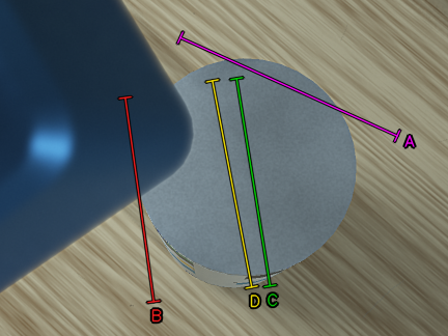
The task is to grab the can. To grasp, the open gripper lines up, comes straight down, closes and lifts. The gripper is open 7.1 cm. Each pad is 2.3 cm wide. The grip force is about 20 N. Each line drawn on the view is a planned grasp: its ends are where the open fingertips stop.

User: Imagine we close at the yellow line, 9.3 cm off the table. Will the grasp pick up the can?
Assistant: Yes
